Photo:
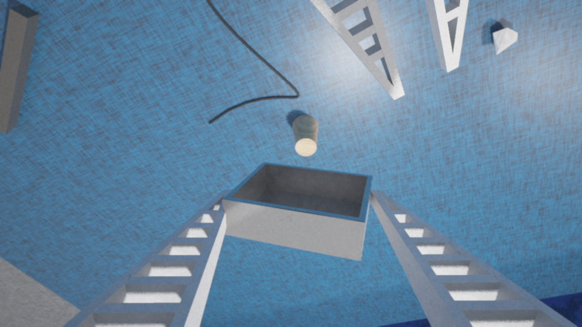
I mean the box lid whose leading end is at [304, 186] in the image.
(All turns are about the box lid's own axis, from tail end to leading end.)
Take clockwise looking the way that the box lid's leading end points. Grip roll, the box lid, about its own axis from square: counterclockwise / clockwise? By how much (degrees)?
18° counterclockwise
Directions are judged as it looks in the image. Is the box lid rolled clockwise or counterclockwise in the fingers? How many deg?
18° clockwise
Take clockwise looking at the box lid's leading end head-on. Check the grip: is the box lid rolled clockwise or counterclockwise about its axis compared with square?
Clockwise
